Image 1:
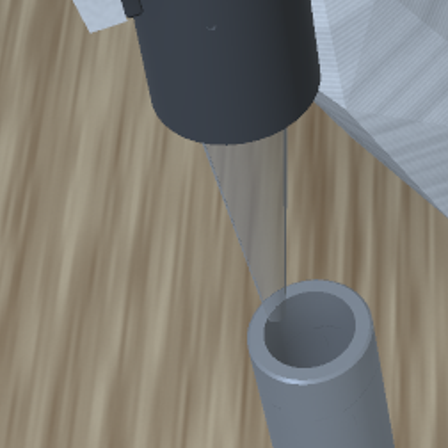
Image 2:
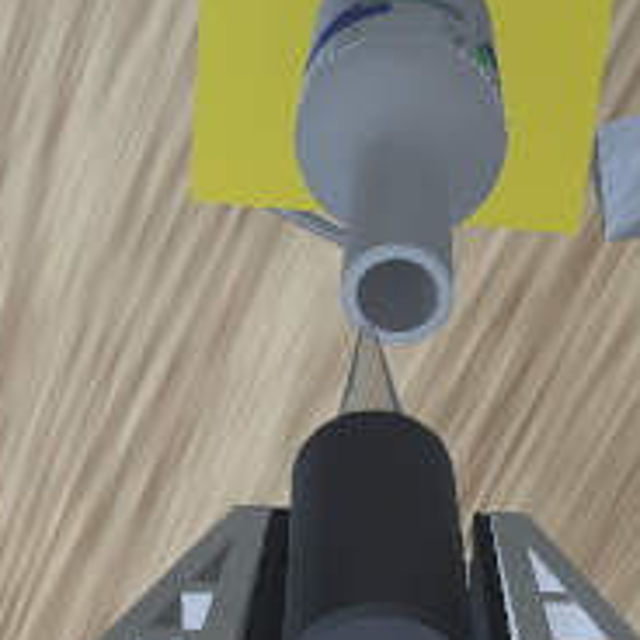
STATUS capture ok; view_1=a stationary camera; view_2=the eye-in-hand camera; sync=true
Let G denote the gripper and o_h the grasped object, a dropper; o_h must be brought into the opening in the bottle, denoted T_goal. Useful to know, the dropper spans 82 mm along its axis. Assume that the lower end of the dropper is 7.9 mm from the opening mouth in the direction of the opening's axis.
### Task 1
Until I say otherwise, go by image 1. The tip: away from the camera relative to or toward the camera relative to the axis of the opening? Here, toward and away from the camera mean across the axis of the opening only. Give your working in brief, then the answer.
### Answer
Image 1: tip at (276, 314), opening at (309, 329)
Image 2: tip at (367, 330), opening at (397, 295)
Let g be the gap along the axis, d the offset away from image 1's camera, and s the offset to the right in image 1
s ≈ -3.7 mm
In image 1 it looks 2.7 mm out along the axis: 0.59 g + 0.81 d + 0.01 s = 2.7
In image 2 it looks 5.0 mm out along the axis: 0.44 g - 0.88 d + 0.15 s = 5.0
Solving: g = 7.9 mm, d = -2.4 mm
So: toward

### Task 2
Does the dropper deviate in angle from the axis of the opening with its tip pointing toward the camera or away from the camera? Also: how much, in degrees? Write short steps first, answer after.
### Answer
If it were straight, the dropper would be seen about 36° from end-on
It's seen about 39° from end-on
Its back end leans 39 - 36 = 3° away from the camera, so its tip points toward the camera
So: toward, 3°

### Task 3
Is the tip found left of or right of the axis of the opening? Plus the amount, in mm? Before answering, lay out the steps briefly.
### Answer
Tip at (276, 314), opening at (309, 329)
Gap along the axis ≈ 7.9 mm
Pushed straight in, it lands at (284, 350)
Its miss has a component of 29.2 px left
Scale that way ≈ 7.85 px/mm
Offset = 29.2 / 7.85 = 3.7 mm
So: left, 3.7 mm
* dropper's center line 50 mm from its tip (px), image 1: (226, 31)
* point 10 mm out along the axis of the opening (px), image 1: (300, 283)
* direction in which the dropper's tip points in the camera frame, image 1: [-0.01, 0.75, 0.66]
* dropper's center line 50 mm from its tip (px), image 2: (374, 517)
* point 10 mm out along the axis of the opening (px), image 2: (396, 327)
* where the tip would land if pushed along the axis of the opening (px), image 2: (368, 305)

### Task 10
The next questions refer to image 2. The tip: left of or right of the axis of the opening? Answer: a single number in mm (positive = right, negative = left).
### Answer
-4.0
